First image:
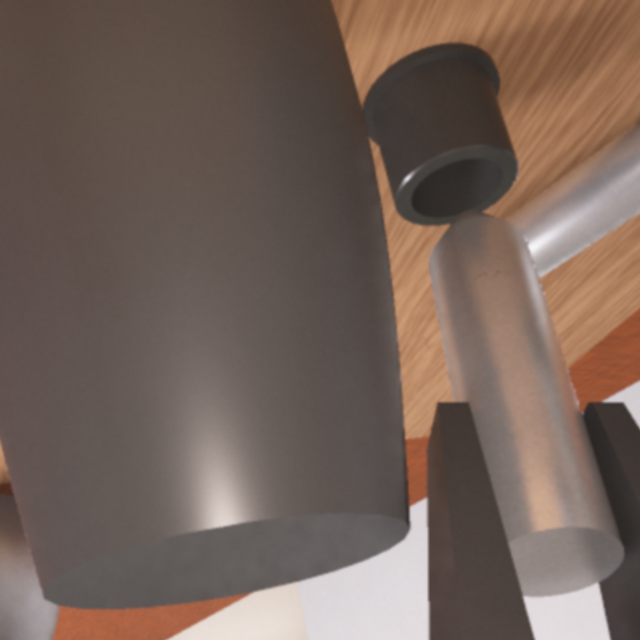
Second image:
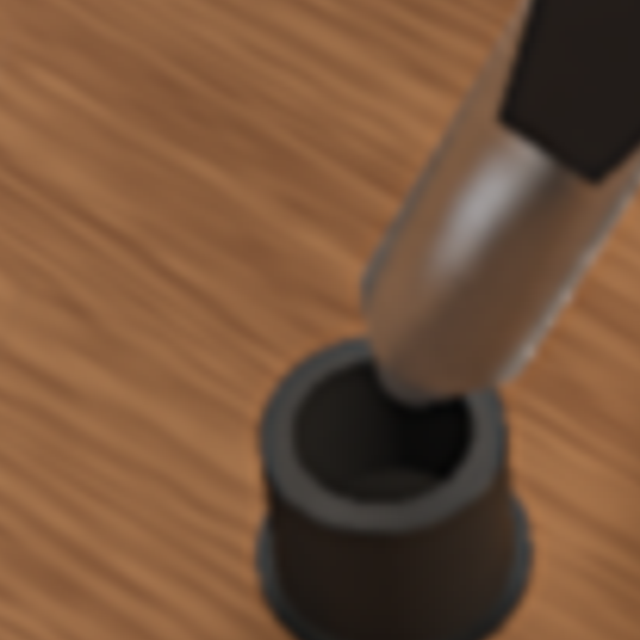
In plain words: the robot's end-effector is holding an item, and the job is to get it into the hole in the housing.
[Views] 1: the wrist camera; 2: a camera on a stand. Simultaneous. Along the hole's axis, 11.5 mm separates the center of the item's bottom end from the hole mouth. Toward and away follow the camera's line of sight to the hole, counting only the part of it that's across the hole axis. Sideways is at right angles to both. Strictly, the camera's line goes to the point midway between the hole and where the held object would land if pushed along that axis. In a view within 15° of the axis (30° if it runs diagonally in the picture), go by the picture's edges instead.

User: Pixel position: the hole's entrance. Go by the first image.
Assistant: (456,189)
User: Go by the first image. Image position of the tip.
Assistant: (469,224)
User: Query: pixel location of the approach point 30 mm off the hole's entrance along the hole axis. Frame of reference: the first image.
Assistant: (491,306)
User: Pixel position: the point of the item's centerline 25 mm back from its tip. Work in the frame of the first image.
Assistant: (488,300)
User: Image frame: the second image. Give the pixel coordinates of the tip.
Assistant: (409,376)
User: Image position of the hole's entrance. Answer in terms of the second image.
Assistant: (382,431)
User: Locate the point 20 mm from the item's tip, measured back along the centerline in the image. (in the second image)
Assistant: (472,273)
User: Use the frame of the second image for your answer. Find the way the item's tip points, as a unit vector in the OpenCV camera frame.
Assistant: [-0.38, 0.51, 0.77]
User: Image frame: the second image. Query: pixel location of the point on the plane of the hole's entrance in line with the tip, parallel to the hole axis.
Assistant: (414,436)
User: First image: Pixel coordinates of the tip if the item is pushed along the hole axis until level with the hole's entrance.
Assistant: (456,179)
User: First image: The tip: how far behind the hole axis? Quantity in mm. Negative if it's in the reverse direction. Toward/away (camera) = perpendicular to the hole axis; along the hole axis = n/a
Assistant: -4
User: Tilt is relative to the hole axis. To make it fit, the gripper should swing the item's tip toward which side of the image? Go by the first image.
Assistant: Left
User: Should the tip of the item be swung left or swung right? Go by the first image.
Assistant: It should be swung left.
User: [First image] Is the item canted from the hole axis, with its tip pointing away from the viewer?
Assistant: yes
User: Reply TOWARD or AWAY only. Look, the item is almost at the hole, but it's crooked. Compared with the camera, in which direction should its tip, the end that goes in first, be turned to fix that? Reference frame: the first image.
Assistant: TOWARD
